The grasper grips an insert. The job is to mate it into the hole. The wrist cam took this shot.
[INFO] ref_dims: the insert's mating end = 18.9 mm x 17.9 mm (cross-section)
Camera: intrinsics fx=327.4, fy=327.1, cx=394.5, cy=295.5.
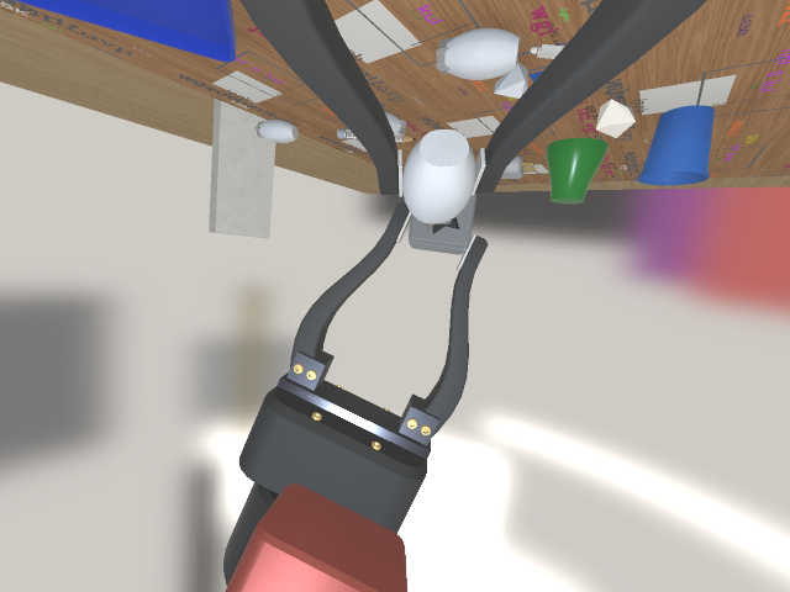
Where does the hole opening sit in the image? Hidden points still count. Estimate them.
x=443, y=214
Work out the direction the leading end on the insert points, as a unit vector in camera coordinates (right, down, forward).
[0.03, 0.22, 0.98]
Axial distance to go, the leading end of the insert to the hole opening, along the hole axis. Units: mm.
4.3 mm
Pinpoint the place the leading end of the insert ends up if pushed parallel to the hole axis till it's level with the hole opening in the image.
x=431, y=217
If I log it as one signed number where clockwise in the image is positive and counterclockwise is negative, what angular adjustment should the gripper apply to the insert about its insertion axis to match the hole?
9.5°
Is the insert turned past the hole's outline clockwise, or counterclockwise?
counterclockwise
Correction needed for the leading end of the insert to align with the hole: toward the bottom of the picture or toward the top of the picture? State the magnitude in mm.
up, 1.7 mm
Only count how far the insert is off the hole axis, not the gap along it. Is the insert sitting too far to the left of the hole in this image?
Yes
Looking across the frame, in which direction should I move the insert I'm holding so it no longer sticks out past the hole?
To the right.
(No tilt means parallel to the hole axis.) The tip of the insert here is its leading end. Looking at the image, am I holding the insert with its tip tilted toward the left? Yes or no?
Yes
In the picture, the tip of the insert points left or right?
left
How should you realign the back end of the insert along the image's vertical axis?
Tilt it down
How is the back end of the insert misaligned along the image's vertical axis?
Tilted up
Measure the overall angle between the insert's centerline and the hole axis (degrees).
12.1 degrees
